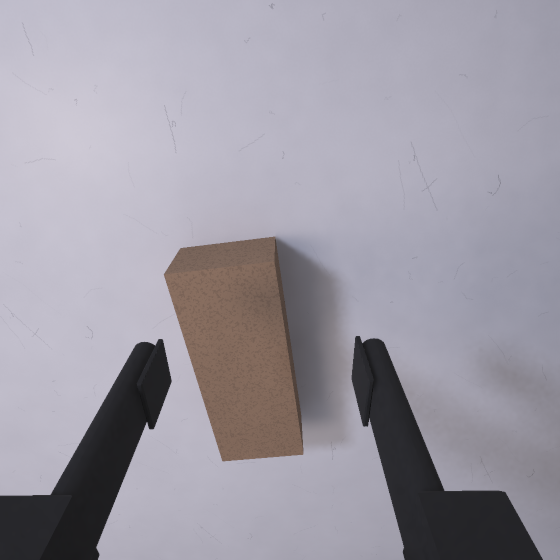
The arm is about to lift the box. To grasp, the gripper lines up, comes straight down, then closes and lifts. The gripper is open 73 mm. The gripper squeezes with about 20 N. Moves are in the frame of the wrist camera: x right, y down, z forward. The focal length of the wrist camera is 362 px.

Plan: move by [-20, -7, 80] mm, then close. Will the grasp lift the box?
Yes

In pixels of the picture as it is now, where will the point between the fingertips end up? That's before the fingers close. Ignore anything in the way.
[234, 320]

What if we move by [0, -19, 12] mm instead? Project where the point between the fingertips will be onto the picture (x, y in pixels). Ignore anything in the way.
[261, 309]

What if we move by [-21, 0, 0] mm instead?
[207, 359]

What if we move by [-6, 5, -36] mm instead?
[234, 401]
